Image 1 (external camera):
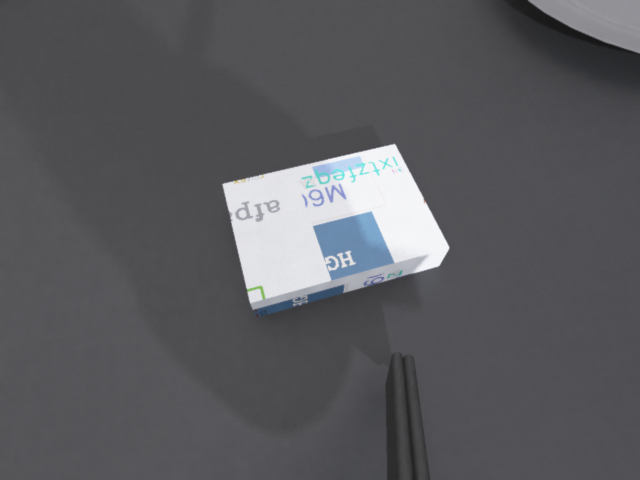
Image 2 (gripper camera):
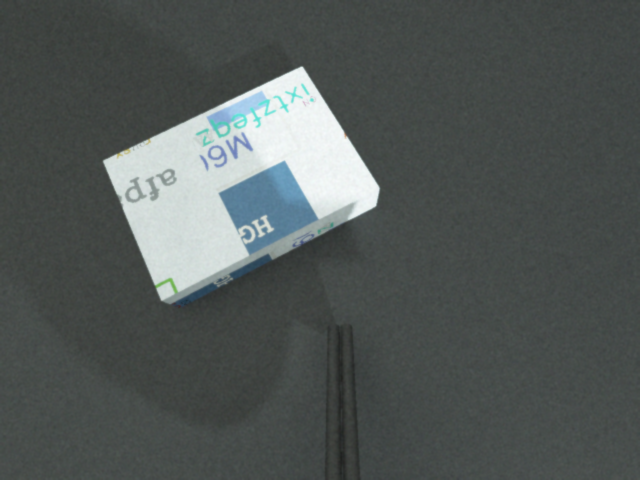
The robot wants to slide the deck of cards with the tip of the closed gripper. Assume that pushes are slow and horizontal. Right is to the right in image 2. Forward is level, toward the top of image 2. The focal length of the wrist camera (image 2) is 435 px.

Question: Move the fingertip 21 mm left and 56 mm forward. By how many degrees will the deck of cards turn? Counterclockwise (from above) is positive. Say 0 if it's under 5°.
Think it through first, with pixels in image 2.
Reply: The push goes from (340, 340) to (281, 185).
In image 2, it goes mostly up.
The center of mass is at (242, 183).
The push's line passes right of the center of mass.
Pushing up, right of the center of mass, turns it counterclockwise.
Answer: 19
